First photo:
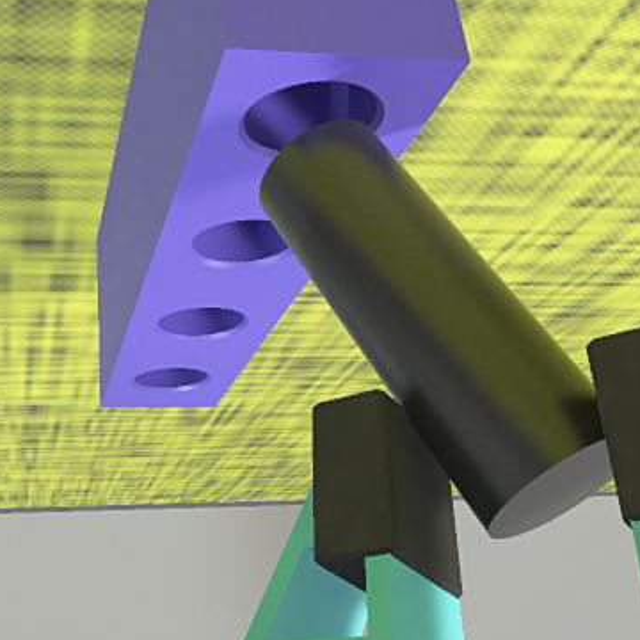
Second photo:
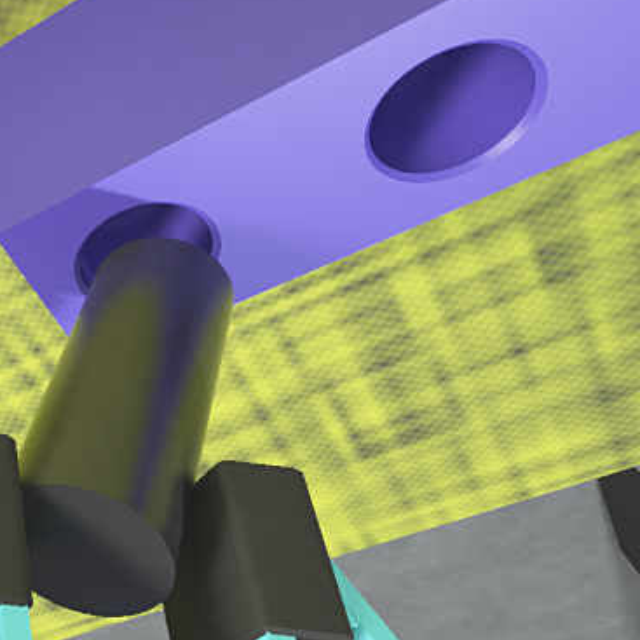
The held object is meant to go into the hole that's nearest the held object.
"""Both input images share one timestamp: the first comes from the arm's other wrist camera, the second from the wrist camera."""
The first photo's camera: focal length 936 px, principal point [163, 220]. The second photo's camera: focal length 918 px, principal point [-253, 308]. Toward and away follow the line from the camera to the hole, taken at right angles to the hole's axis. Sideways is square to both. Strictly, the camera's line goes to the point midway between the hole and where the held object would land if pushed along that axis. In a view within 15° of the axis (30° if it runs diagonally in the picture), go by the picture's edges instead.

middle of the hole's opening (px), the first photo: [310, 123]
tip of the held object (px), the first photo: [318, 172]
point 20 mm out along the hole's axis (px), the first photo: [330, 259]
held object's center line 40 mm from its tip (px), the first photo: [511, 420]
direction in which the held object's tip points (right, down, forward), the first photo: [-0.40, -0.67, 0.62]
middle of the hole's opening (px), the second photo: [146, 259]
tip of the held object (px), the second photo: [161, 294]
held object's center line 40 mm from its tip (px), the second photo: [96, 495]
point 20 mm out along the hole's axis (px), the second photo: [190, 358]
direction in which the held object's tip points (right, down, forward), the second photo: [0.48, -0.53, 0.70]
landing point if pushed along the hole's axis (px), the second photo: [145, 259]
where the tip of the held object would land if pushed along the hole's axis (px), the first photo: [311, 123]
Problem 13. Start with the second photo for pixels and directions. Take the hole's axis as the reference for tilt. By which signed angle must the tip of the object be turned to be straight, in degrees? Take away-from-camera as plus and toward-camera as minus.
-17°
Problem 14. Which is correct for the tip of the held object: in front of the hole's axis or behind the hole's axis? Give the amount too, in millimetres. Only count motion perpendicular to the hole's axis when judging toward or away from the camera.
0.0 mm
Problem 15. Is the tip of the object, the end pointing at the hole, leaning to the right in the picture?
Yes
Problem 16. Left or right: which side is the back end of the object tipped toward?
Left
